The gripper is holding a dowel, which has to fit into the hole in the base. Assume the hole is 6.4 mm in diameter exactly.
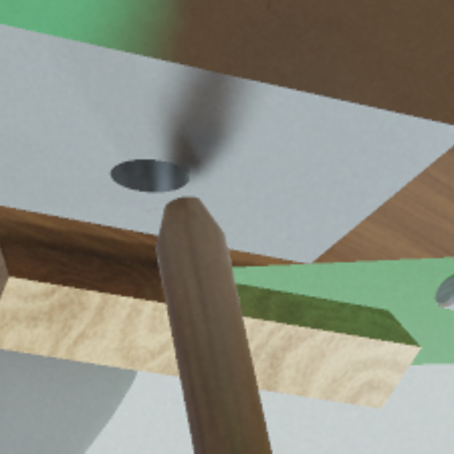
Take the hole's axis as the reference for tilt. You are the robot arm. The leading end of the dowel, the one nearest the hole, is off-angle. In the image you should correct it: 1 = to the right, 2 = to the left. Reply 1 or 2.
1
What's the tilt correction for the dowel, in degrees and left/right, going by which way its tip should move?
13° right
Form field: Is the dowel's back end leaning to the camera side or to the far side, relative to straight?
The back end leans 7° to the camera side.
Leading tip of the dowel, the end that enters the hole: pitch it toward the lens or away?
Toward the lens
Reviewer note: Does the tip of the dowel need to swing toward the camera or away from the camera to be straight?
The tip needs to swing 7° toward the camera.
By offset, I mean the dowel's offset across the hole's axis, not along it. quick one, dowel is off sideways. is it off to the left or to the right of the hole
to the right
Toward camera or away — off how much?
1.8 mm away from the camera.
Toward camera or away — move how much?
1.8 mm toward the camera.
